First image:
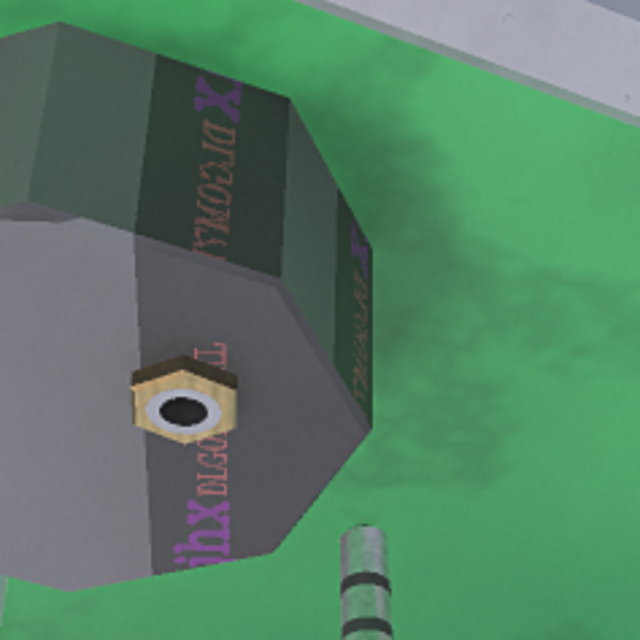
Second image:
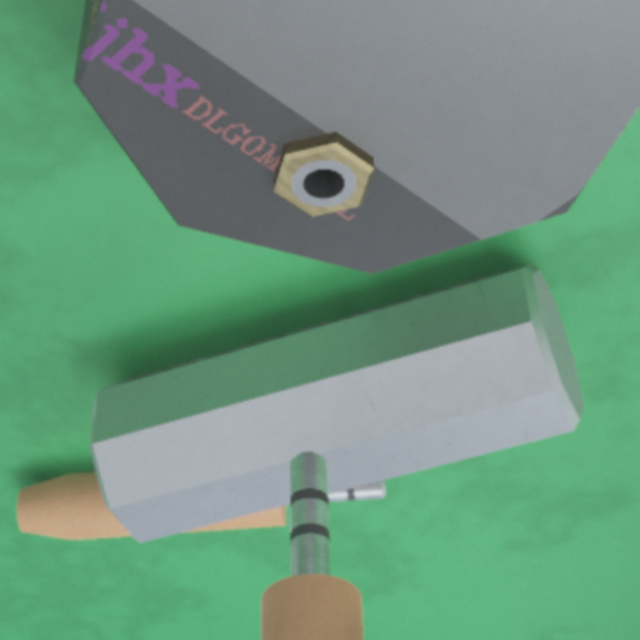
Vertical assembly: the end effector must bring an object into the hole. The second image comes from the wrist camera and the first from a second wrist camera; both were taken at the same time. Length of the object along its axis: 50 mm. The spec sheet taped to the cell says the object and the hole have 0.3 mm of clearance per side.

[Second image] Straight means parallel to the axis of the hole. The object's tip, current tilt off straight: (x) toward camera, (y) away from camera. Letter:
x
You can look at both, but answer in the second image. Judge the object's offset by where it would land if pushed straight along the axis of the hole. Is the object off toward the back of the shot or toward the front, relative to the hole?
Toward the back
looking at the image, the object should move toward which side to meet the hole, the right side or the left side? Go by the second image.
the right side
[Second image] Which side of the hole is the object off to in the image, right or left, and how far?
Left, 2.4 mm
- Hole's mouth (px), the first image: [183, 411]
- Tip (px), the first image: [363, 534]
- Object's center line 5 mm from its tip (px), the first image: [365, 595]
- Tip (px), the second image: [308, 458]
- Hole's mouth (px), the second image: [323, 183]
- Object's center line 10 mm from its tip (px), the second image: [310, 557]
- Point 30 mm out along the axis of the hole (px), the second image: [336, 448]
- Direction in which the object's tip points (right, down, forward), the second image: [0.00, -0.65, 0.76]
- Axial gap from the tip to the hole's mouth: 18.0 mm
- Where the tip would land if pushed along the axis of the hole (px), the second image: [304, 310]
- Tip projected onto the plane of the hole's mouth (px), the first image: [364, 334]
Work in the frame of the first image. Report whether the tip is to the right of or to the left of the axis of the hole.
Right
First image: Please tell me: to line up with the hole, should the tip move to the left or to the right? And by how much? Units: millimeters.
Left, 14.3 mm
